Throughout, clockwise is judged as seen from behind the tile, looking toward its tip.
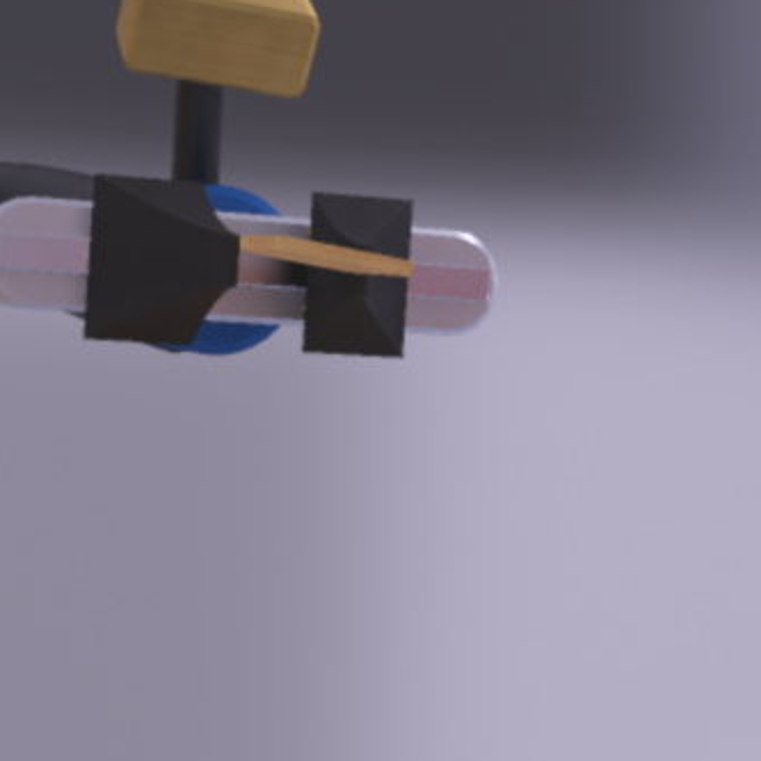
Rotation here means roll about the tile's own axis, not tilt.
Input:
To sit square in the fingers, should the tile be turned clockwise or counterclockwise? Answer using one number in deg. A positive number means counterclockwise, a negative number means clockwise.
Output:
-7
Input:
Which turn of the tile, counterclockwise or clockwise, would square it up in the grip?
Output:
clockwise
